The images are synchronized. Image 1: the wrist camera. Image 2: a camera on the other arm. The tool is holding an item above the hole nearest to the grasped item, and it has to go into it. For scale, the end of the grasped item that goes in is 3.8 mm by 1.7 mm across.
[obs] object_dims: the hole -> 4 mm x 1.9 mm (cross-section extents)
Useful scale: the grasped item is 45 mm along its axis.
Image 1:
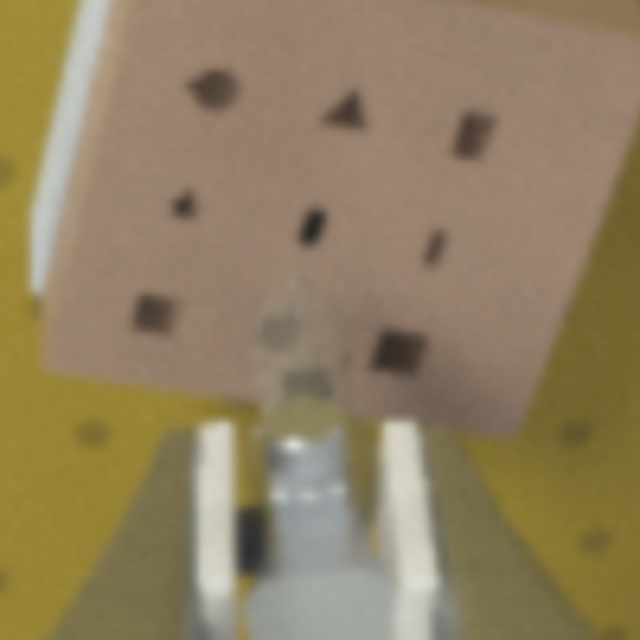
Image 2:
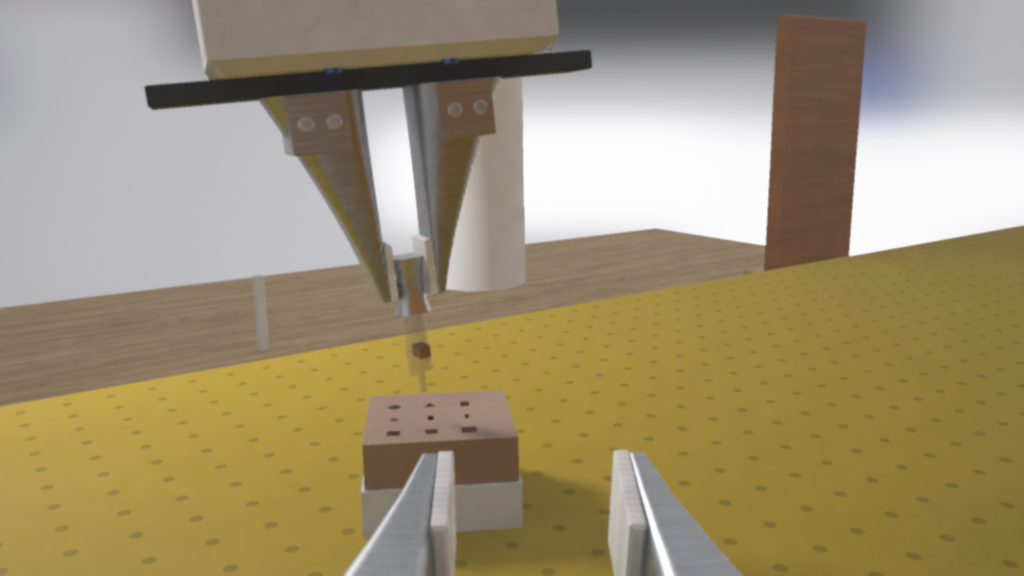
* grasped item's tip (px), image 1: (300, 289)
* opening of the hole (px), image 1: (312, 228)
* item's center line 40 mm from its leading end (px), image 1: (320, 584)
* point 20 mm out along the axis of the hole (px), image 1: (342, 351)
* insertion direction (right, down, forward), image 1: [-0.10, -0.44, 0.89]
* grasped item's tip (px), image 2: (423, 390)
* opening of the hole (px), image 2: (430, 417)
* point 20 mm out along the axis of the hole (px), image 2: (428, 360)
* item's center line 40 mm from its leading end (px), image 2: (408, 271)
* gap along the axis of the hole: 10 mm
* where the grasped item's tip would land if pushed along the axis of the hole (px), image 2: (424, 419)
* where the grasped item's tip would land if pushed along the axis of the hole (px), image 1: (287, 231)
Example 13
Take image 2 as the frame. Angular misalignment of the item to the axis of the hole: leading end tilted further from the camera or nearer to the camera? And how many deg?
nearer, 0.7 degrees
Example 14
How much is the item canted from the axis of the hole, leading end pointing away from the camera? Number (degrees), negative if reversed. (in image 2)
-0.7
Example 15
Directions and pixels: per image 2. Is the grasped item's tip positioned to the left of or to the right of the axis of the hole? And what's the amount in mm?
left, 2 mm
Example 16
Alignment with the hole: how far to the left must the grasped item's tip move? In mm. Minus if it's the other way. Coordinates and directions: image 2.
-2
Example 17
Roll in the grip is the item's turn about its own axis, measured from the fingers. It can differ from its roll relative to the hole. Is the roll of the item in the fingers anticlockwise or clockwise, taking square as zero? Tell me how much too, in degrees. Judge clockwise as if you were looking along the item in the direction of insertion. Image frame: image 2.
Can't tell exactly from this view: probably between 7.0 degrees clockwise and 33.0 degrees anticlockwise. A closer look or another angle would help.
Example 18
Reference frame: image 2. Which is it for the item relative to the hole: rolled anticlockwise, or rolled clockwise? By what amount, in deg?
Can't tell exactly from this view: probably between 6.0 degrees clockwise and 34.0 degrees anticlockwise. A closer look or another angle would help.
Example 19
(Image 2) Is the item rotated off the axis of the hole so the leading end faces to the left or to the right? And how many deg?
right, 5.1 degrees
